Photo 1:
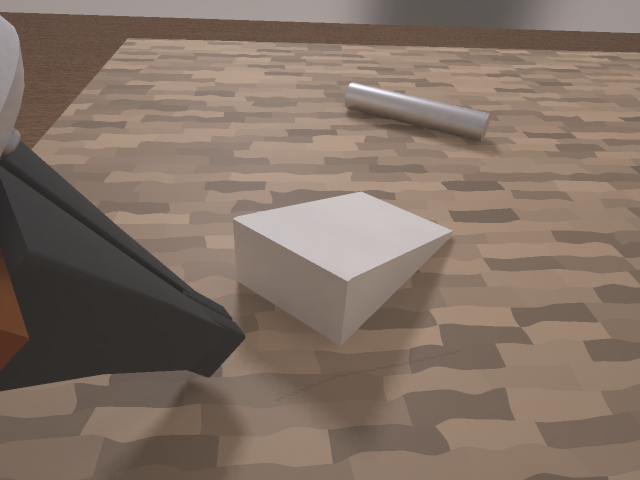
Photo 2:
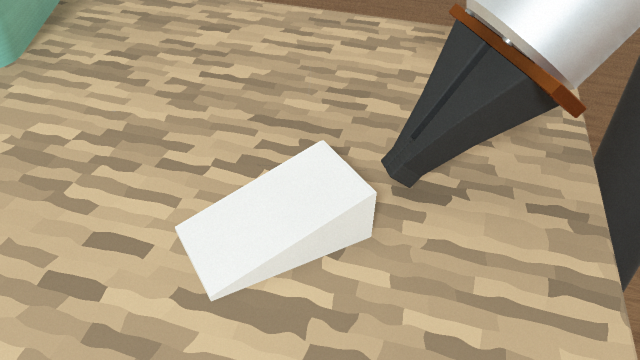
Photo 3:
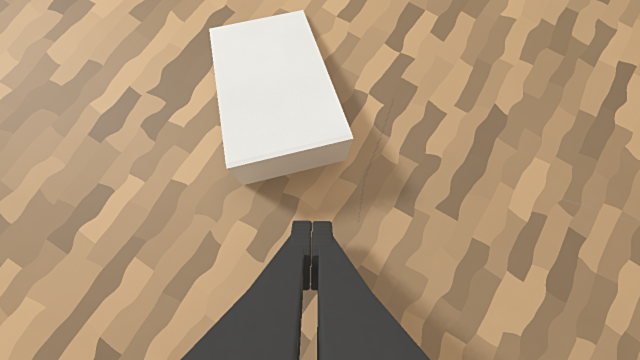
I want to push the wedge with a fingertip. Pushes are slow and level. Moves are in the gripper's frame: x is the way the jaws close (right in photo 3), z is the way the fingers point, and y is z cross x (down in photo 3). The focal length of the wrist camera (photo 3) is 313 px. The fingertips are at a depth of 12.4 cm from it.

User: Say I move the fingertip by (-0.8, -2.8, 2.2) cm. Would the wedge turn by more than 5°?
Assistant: No
